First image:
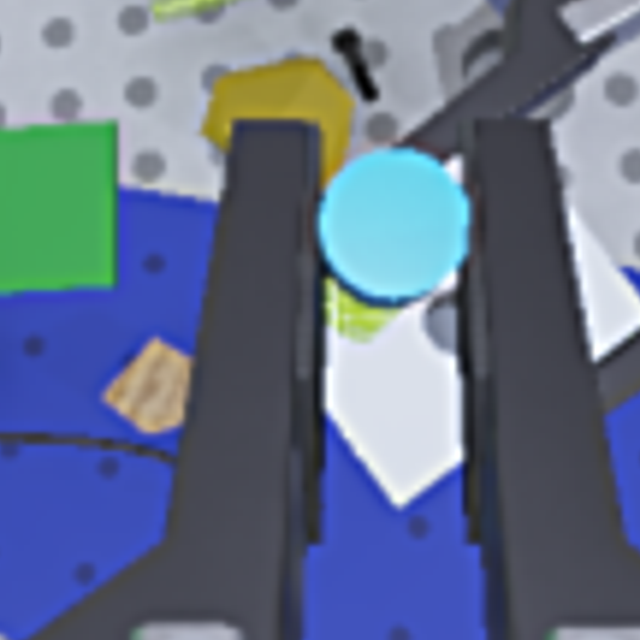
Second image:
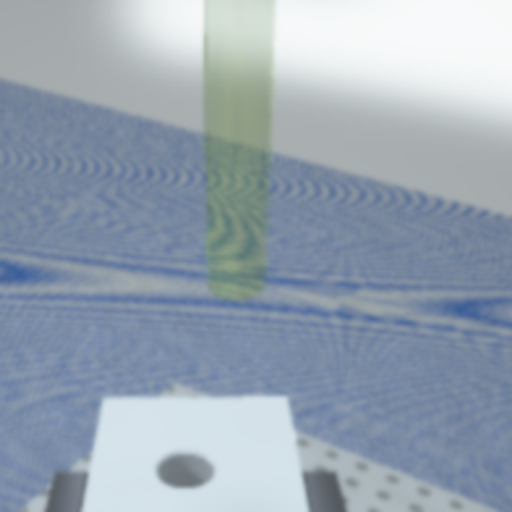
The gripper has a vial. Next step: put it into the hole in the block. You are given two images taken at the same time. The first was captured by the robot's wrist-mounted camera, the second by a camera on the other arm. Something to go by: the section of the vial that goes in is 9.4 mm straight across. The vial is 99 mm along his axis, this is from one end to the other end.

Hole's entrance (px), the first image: [457, 320]
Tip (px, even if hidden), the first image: [360, 309]
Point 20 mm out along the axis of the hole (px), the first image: [463, 312]
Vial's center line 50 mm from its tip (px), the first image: [373, 277]
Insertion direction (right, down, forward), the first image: [0.04, 0.16, 0.99]
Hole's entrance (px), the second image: [185, 468]
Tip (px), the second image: [236, 288]
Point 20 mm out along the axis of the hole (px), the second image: [184, 367]
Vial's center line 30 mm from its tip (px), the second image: [238, 82]
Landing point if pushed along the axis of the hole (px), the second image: [231, 431]
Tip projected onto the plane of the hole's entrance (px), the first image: [364, 320]
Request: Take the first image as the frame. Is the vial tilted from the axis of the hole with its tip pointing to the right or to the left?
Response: Left
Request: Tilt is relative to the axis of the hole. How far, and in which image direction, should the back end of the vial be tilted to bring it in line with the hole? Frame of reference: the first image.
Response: 3° to the left
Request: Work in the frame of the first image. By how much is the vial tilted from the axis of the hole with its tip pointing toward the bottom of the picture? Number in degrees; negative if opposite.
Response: 0
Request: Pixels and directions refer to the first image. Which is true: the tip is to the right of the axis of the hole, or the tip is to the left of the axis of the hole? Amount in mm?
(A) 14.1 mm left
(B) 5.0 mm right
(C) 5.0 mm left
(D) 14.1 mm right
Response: A
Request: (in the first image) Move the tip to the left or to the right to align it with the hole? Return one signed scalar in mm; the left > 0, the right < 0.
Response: -14.1
